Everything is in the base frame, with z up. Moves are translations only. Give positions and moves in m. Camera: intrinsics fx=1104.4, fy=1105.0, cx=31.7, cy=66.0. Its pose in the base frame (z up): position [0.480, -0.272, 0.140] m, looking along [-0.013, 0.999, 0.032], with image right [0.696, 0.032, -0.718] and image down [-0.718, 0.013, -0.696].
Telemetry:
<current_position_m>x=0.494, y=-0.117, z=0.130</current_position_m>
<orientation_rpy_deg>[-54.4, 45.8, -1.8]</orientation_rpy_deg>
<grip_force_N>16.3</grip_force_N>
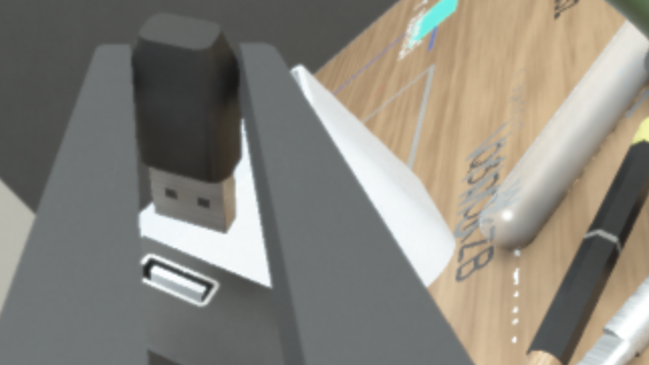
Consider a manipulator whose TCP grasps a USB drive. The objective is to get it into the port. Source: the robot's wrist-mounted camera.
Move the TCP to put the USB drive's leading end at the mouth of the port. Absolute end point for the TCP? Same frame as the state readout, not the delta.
x=0.484, y=-0.103, z=0.123
